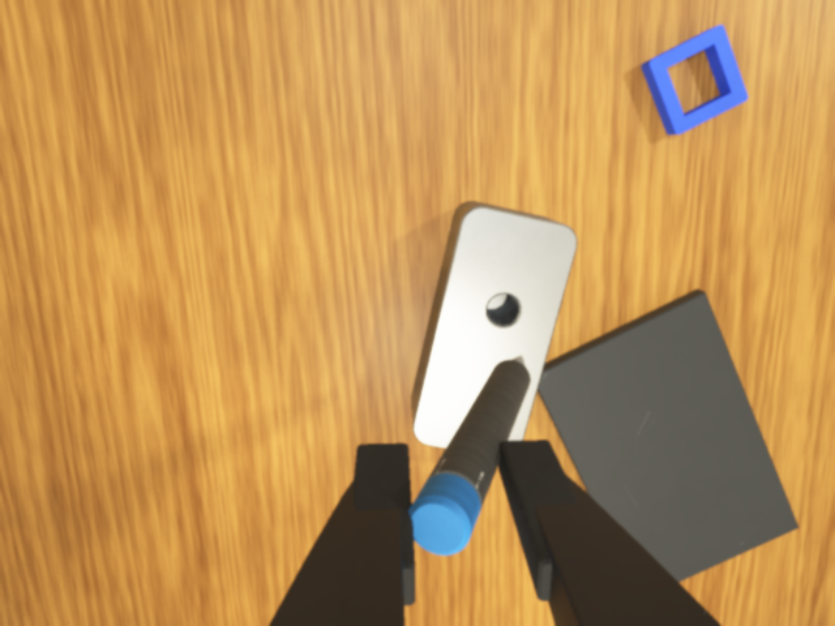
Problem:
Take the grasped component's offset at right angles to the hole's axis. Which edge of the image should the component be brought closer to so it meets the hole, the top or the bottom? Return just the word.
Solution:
top
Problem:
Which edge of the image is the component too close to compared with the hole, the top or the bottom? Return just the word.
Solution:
bottom
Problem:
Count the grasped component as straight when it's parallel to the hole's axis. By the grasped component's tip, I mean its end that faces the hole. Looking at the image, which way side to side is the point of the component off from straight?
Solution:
Right
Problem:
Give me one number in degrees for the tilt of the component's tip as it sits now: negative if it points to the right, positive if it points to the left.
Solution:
-20°
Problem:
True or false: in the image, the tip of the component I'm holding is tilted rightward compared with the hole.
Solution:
True
